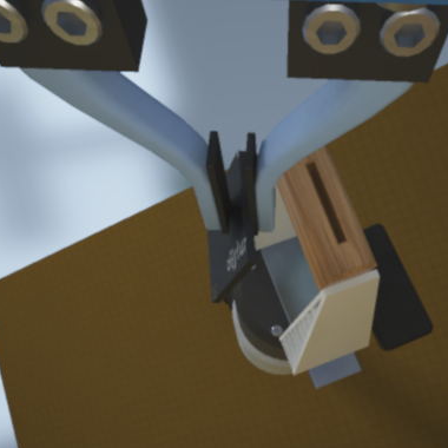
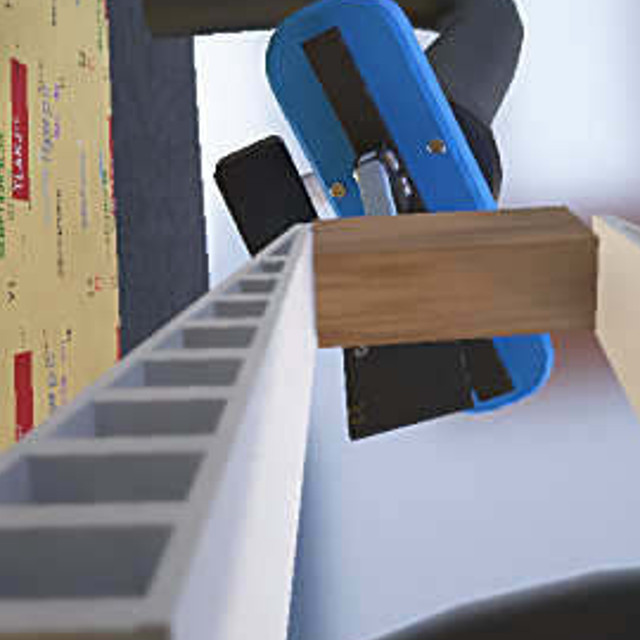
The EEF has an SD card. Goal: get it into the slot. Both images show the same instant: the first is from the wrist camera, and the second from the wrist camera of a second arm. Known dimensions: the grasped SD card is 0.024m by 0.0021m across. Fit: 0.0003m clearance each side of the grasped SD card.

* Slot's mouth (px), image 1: (326, 201)
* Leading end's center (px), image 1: (212, 258)
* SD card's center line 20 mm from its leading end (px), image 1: (232, 228)
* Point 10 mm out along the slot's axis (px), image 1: (333, 187)
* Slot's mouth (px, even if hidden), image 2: (442, 248)
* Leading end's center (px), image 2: (412, 421)
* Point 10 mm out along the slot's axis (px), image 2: (433, 227)
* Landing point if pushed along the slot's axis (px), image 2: (415, 435)
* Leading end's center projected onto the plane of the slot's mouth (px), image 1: (213, 262)
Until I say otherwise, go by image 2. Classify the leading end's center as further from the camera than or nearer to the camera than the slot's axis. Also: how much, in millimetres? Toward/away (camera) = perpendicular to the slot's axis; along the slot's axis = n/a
Further, 32.8 mm
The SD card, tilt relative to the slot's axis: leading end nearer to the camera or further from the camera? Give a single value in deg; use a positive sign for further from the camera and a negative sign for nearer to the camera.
+16
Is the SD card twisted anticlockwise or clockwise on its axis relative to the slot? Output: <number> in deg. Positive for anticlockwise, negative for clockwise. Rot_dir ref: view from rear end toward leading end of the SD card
-17
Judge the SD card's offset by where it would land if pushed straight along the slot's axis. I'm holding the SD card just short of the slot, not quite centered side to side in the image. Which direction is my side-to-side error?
Leftward.
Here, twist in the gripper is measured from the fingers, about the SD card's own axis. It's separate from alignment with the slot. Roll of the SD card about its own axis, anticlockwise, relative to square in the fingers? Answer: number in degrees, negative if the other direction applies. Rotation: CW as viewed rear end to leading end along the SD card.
+9
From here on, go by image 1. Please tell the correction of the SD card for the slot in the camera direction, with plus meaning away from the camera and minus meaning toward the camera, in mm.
+23.5 mm
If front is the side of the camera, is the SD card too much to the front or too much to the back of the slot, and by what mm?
Too much to the front, 23.5 mm.
